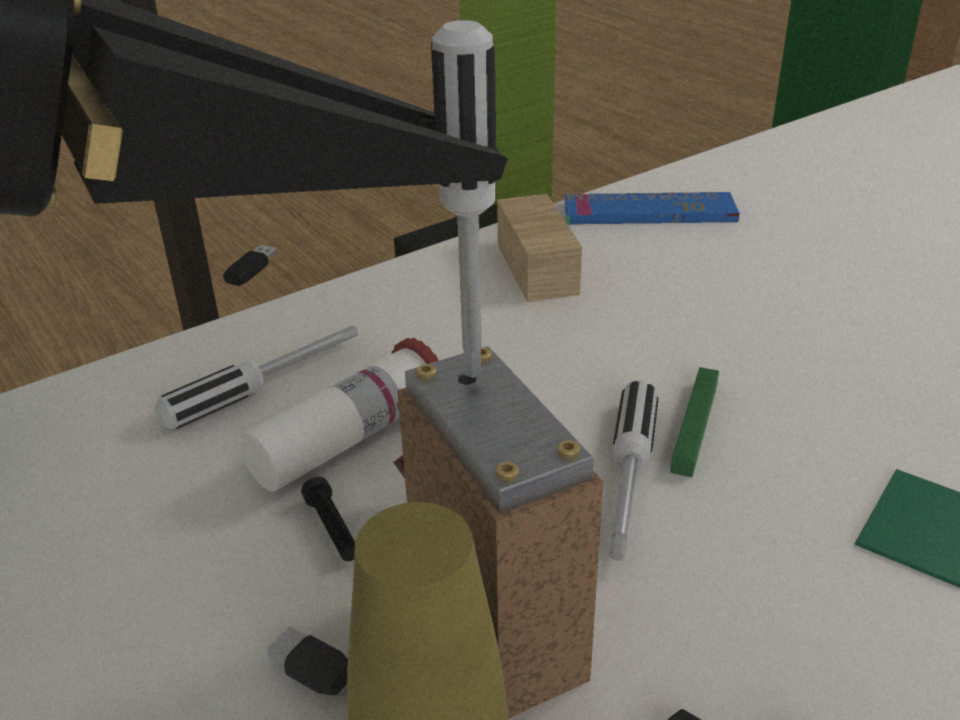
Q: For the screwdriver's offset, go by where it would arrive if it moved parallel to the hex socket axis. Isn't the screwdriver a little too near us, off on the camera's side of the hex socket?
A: Yes
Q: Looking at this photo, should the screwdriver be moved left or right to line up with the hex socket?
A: It should be moved left.
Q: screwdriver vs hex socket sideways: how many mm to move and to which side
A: 2 mm, left
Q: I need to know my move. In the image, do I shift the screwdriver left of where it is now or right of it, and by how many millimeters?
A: Left of it, 2 mm
